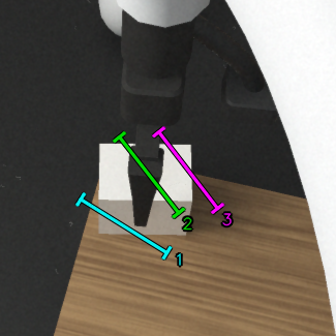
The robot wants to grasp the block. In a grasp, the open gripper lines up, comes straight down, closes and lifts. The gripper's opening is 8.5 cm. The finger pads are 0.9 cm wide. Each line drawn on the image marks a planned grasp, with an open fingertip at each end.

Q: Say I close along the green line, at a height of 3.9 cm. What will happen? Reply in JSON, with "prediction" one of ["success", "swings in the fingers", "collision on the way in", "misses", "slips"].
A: {"prediction": "collision on the way in"}
